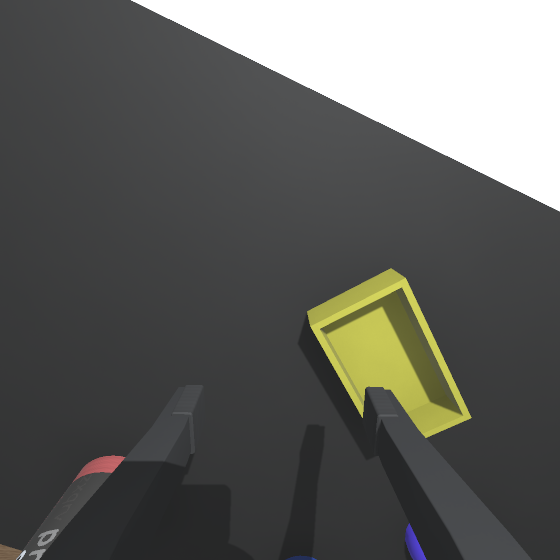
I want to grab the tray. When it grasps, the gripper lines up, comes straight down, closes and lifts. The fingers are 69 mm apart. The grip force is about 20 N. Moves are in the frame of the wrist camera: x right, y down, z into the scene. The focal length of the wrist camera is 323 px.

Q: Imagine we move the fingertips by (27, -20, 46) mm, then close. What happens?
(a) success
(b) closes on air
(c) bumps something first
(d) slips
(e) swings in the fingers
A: b
